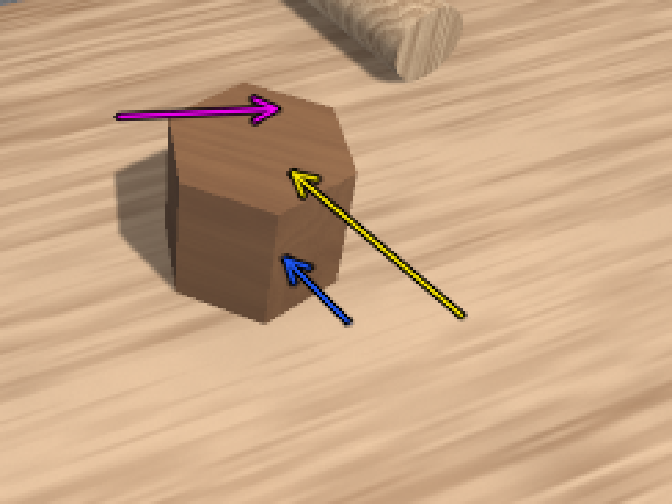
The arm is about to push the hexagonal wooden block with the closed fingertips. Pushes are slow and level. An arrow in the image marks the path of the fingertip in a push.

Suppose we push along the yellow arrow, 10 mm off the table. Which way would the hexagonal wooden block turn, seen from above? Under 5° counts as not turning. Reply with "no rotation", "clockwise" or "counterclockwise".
counterclockwise
